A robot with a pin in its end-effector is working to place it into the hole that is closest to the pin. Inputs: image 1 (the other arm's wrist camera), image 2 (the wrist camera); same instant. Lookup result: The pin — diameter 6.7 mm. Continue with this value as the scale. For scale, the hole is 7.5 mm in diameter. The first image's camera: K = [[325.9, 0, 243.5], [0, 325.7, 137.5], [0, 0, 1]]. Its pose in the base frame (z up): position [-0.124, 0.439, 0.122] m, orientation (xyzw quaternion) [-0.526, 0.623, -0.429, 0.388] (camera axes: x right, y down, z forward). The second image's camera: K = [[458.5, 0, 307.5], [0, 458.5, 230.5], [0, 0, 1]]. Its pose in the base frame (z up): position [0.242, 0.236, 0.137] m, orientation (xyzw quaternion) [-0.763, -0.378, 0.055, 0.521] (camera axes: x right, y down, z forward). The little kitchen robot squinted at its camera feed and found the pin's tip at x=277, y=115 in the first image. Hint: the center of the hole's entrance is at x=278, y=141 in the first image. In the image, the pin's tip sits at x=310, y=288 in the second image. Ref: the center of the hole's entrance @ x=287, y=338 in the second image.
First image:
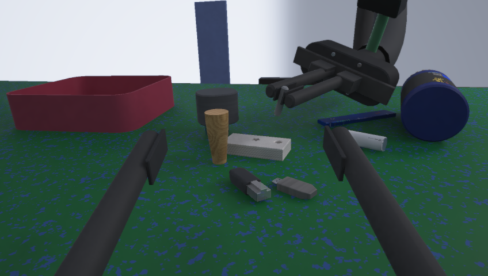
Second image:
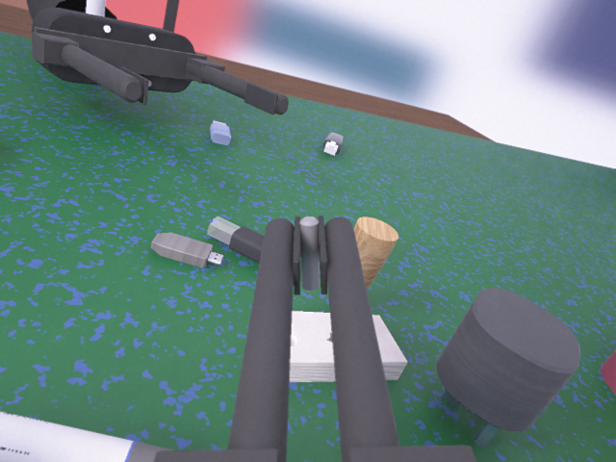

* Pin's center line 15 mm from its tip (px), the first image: x=281, y=101
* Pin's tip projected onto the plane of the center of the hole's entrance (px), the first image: x=276, y=141
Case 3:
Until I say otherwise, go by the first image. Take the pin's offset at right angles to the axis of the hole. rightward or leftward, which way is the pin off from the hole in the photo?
leftward
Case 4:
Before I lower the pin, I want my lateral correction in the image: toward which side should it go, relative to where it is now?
The right.
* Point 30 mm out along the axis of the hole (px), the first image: x=278, y=112
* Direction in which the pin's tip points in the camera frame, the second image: [0.02, 0.89, 0.45]
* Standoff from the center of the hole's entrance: 26.9 mm
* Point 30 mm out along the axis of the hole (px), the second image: x=309, y=281
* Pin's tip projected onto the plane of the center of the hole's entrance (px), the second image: x=290, y=339
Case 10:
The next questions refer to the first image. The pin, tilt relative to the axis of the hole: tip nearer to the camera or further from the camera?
Further
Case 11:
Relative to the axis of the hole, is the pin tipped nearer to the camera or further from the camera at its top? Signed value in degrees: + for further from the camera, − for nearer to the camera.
-12
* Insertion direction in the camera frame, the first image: [0.03, 0.94, 0.33]
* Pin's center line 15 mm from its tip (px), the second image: x=309, y=254
